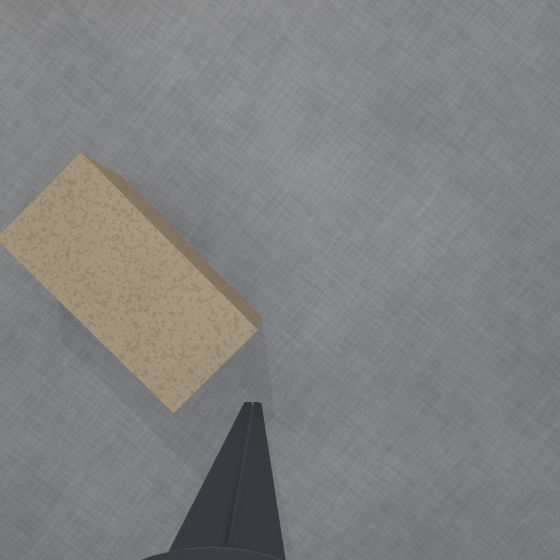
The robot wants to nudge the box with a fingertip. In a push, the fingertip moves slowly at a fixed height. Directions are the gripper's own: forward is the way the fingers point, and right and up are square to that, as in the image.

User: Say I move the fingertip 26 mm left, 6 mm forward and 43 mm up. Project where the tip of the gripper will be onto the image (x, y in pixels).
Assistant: (196, 314)

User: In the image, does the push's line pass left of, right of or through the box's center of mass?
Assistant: Right of it

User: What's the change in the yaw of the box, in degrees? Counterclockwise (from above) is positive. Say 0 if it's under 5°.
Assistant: 7
